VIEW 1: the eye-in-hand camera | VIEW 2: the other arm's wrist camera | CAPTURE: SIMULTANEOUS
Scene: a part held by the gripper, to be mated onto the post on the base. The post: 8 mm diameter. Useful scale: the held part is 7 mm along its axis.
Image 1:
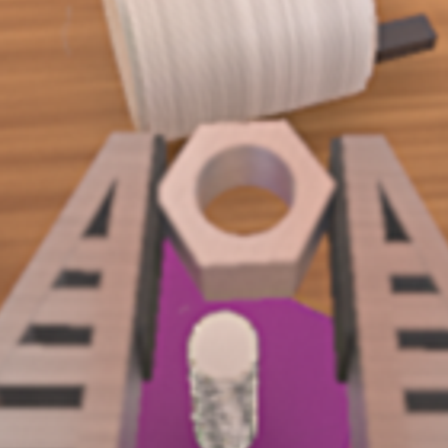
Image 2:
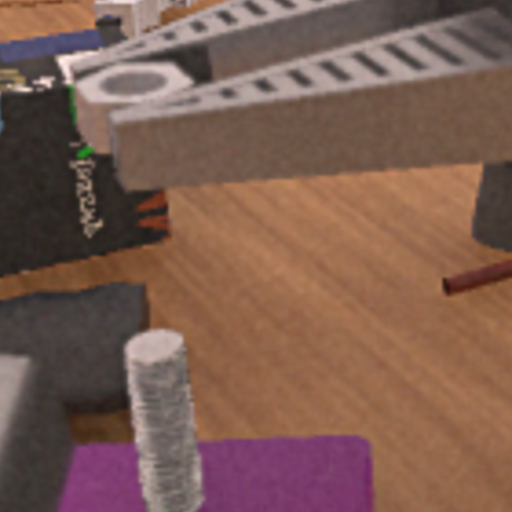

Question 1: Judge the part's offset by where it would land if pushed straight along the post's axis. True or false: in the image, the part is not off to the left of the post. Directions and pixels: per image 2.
True
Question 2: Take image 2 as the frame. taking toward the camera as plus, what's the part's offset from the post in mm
-3 mm
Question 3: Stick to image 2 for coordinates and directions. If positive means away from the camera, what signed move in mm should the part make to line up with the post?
-3 mm
